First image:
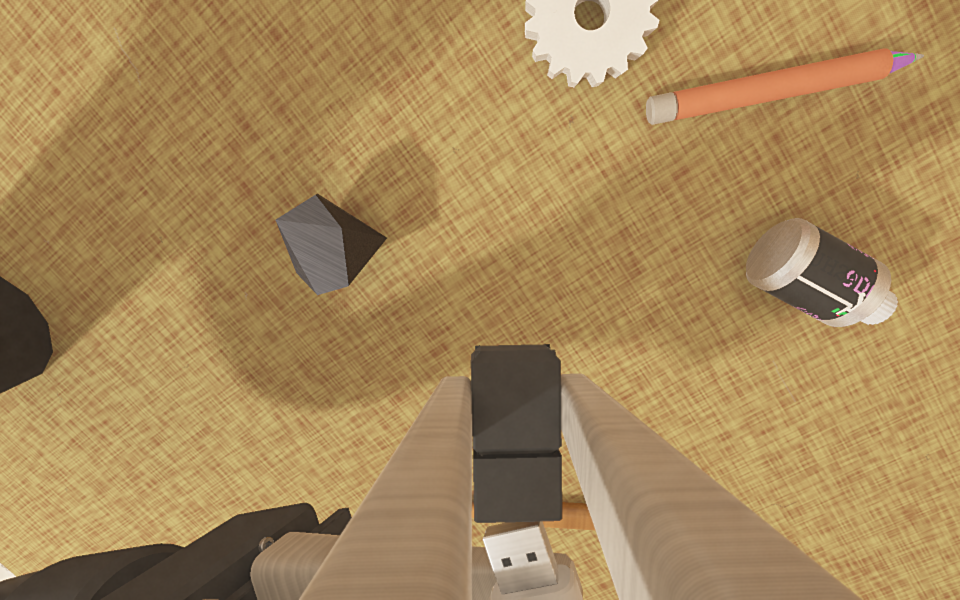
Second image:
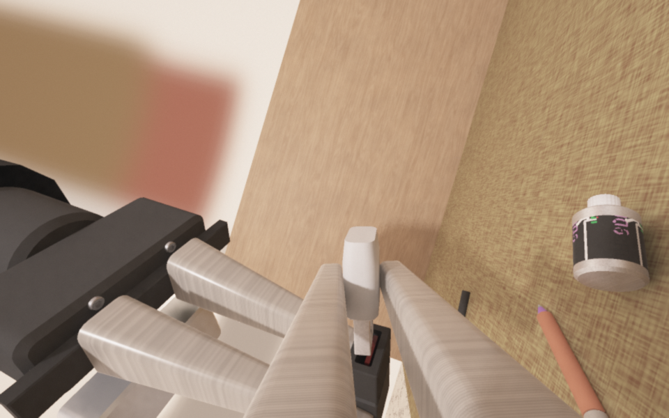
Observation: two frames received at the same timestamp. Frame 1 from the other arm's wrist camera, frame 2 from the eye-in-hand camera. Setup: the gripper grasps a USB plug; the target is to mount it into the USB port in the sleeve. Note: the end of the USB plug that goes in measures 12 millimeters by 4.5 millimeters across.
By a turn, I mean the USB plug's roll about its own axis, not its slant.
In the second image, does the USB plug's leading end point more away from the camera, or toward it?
Away

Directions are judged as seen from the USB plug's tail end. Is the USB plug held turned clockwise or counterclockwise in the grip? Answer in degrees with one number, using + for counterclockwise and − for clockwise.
-11
